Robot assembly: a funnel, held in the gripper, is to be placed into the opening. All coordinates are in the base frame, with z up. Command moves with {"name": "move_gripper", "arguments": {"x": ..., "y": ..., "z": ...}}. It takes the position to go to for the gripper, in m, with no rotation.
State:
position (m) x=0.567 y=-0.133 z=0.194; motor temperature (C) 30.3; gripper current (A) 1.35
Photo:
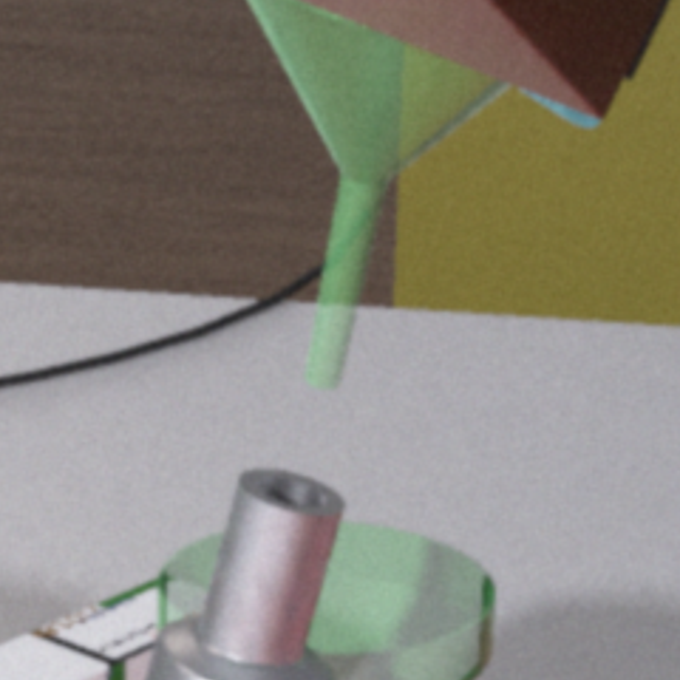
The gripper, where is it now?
x=0.567 y=-0.133 z=0.194
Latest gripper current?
1.35 A
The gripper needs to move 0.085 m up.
{"name": "move_gripper", "arguments": {"x": 0.567, "y": -0.133, "z": 0.279}}
